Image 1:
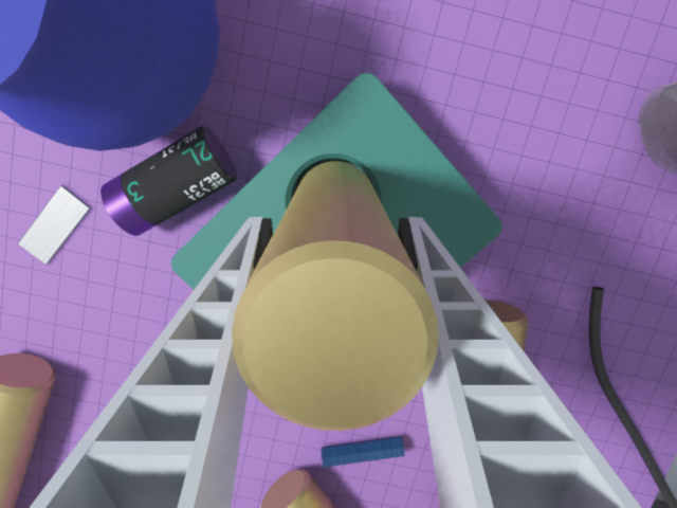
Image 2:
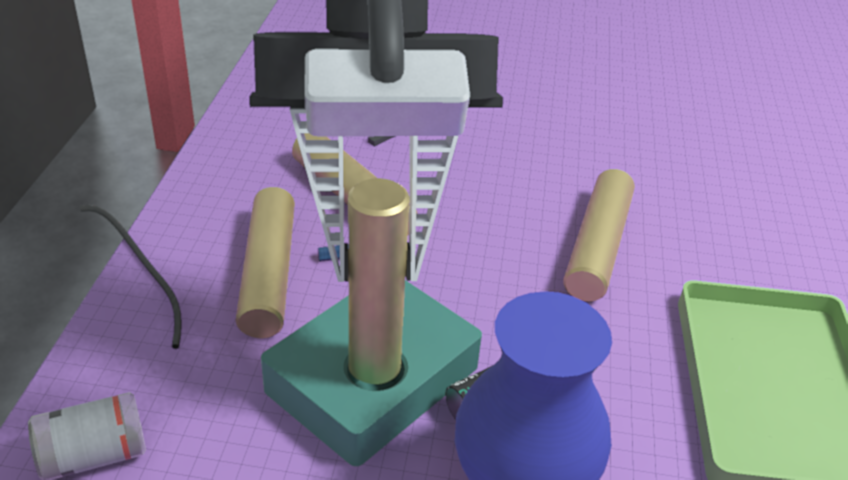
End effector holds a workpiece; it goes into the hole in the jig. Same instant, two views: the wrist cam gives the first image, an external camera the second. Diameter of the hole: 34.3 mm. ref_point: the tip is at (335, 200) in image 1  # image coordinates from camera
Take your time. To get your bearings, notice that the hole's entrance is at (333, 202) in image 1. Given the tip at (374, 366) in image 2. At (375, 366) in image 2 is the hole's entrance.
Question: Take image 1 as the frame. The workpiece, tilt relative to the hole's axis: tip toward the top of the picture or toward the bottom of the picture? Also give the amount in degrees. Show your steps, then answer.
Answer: Tip at (335, 200)
50 mm back along its center line: (335, 228)
If it were straight, that would be at (335, 228)
The difference has a component of 0.4 px toward the top of the picture
At about 3.31 px/mm, that's 0.4 / 3.31 = 0.1 mm
Its back end leans asin(0.1 / 50) = 0° that way
=> 0 deg

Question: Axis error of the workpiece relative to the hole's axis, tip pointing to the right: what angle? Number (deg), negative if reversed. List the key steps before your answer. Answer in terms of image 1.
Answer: Tip at (335, 200)
50 mm back along its center line: (335, 228)
If it were straight, that would be at (335, 228)
The difference has a component of 0.2 px to the left
At about 3.4 px/mm, that's 0.2 / 3.4 = 0.1 mm
Its back end leans asin(0.1 / 50) = 0° that way
=> 0

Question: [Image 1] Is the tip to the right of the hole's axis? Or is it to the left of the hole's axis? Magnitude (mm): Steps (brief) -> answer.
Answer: Tip at (335, 200), hole at (333, 202)
Gap along the axis ≈ 1.3 mm
Pushed straight in, it lands at (335, 199)
Its miss has a component of 2.2 px to the right
Scale that way ≈ 2.53 px/mm
Offset = 2.2 / 2.53 = 0.9 mm
=> right, 0.9 mm
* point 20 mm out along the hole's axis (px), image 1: (333, 212)
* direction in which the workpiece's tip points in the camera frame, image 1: [0.00, -0.25, 0.97]
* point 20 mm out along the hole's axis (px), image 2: (376, 342)
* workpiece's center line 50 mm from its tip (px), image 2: (376, 305)
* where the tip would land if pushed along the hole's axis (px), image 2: (374, 367)
